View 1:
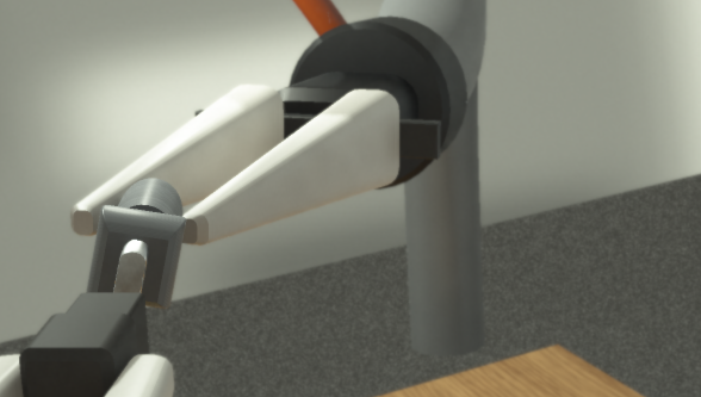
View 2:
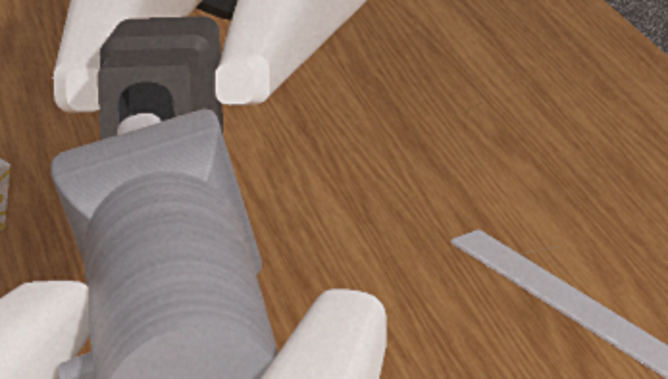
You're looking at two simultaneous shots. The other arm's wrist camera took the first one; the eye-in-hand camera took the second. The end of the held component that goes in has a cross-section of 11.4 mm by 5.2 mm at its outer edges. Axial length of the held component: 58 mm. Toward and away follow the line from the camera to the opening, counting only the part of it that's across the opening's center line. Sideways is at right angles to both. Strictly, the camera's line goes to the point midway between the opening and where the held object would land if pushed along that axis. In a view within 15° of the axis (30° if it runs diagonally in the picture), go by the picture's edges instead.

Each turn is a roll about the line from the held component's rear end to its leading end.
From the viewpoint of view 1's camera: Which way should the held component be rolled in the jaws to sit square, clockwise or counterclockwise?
Counterclockwise
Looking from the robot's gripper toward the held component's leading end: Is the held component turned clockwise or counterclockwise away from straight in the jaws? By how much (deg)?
Counterclockwise, 11°
